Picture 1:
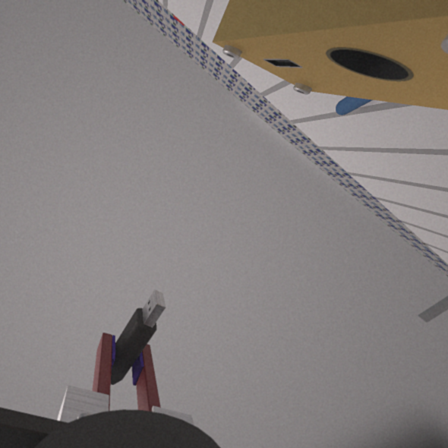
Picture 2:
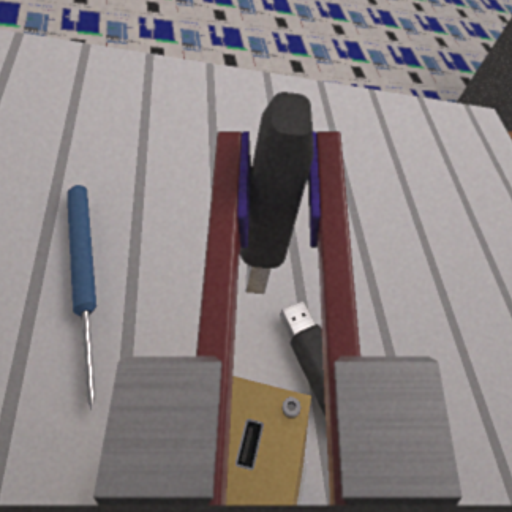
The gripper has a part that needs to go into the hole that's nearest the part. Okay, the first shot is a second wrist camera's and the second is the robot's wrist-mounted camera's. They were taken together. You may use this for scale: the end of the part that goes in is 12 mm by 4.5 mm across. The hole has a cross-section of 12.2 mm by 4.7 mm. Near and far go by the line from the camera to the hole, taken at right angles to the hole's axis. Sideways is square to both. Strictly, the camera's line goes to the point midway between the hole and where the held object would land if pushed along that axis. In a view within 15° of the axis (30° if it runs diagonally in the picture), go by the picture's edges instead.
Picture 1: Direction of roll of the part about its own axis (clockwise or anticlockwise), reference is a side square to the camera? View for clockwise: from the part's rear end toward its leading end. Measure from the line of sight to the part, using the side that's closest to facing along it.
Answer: clockwise

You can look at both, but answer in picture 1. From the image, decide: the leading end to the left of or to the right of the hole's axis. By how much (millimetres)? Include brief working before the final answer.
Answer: Leading end at [160, 297], hole at [282, 63]
Gap along the axis ≈ 88.7 mm
Pushed straight in, it lands at [287, 60]
Its miss has a component of 3.9 px to the right
Scale that way ≈ 3.56 px/mm
Offset = 3.9 / 3.56 = 1.1 mm
Final answer: 1.1 mm right

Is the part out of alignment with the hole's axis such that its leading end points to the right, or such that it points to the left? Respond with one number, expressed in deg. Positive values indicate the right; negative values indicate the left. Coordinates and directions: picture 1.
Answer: 4

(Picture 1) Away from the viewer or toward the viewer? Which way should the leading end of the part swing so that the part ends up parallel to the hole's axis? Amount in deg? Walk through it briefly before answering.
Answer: Leading end at [160, 297]
30 mm back along its center line: [128, 345]
If it were straight, that would be at [135, 343]
The difference has a component of 5.6 px toward the viewer
At about 1.43 px/mm, that's 5.6 / 1.43 = 3.9 mm
Its rear end leans asin(3.9 / 30) = 7° that way, so its leading end points away from the viewer
Final answer: 7° toward

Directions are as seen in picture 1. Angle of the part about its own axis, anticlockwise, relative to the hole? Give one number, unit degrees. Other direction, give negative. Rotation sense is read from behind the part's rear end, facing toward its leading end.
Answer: 13
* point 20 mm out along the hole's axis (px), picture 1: [244, 133]
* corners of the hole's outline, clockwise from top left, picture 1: [264, 59], [288, 59], [301, 66], [276, 65]
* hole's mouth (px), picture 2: [249, 443]
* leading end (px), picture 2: [256, 268]
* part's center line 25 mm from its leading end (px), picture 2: [271, 202]
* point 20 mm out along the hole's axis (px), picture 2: [250, 408]
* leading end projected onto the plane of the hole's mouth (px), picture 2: [250, 462]

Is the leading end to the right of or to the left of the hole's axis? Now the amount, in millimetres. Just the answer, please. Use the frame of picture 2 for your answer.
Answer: 0.5 mm right

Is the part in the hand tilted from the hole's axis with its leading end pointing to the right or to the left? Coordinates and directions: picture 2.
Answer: left
